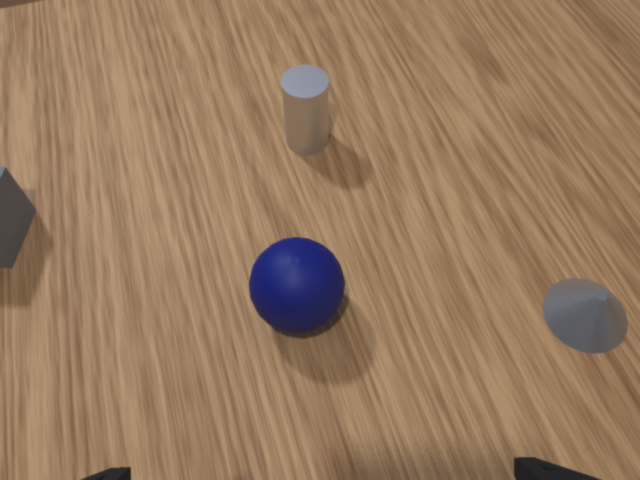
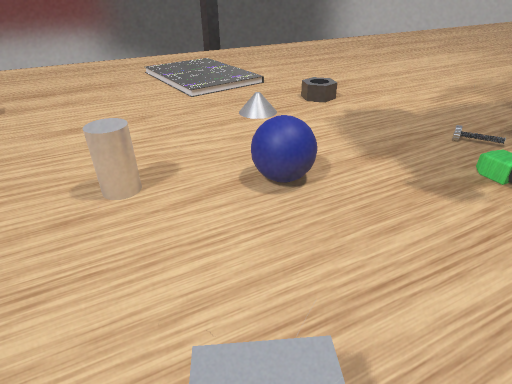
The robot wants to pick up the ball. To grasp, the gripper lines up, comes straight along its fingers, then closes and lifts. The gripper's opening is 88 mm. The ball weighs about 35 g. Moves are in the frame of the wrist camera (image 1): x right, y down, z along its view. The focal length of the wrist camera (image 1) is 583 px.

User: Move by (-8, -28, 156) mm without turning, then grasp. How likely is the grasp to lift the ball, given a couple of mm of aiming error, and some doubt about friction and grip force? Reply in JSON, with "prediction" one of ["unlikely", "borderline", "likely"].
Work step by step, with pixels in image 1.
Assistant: Open fingertips: (215, 291) and (392, 287)
Their height above the table: 26 mm
Way in: clear.
The fingers overlap it by 20 mm from their tips.
Width at the pads: 46 mm
Once gripped, the pads press on it about 15° from head-on.
Weight: about 35 g
Center of mass: (297, 285)
The pads can hold that.
Answer: {"prediction": "likely"}
